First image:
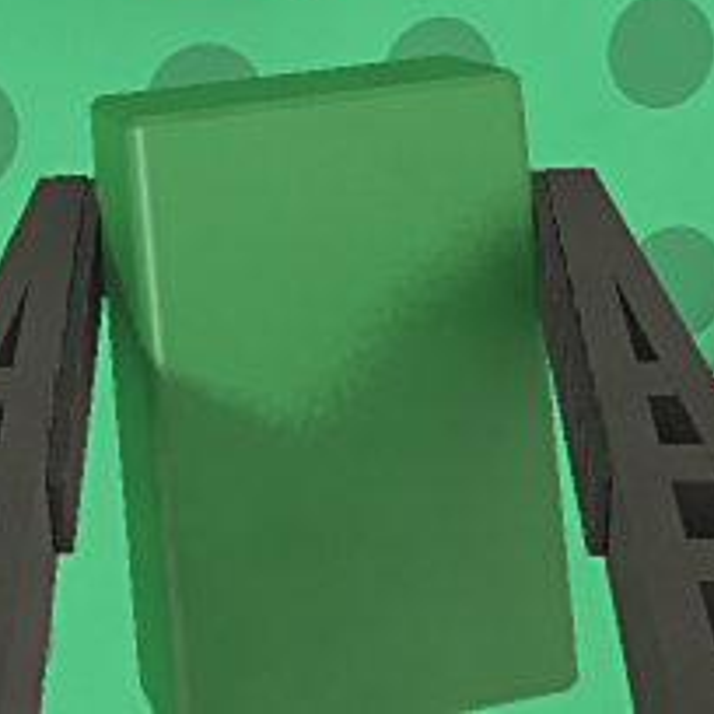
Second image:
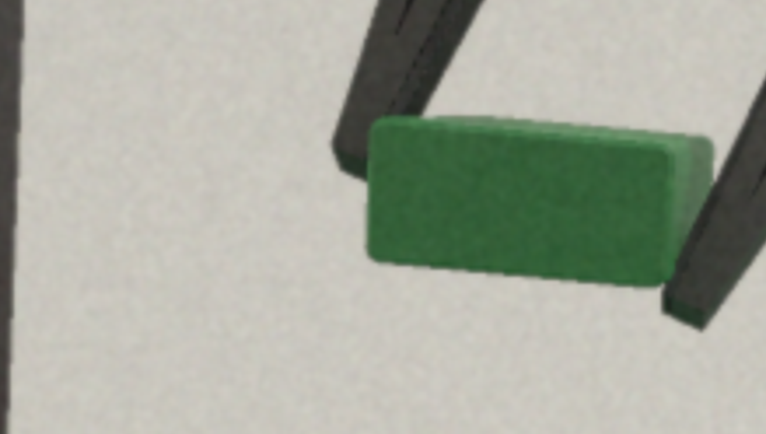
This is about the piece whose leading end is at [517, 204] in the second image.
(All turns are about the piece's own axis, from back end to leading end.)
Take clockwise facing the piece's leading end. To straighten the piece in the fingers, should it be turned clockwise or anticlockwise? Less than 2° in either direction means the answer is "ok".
Clockwise
